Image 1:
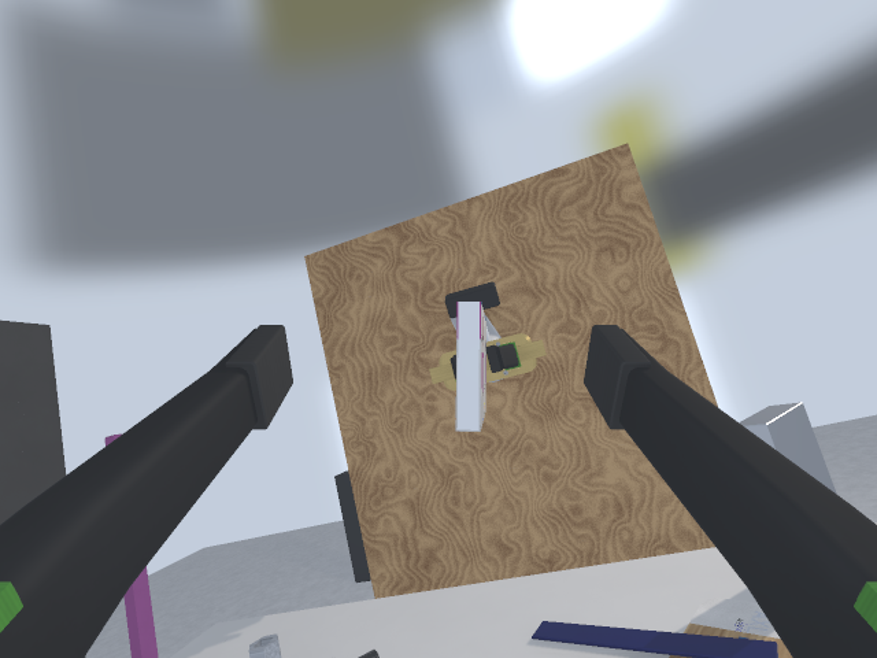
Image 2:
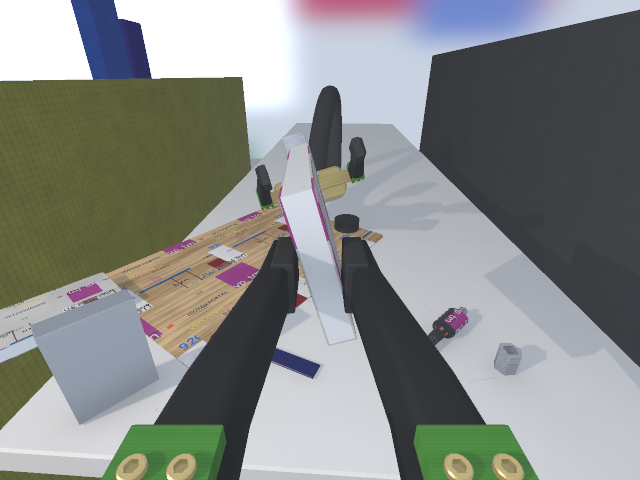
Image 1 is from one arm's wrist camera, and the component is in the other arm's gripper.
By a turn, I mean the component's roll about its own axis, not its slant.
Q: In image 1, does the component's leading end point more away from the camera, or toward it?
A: toward
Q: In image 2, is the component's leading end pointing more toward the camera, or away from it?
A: away
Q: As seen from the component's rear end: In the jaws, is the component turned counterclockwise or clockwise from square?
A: counterclockwise
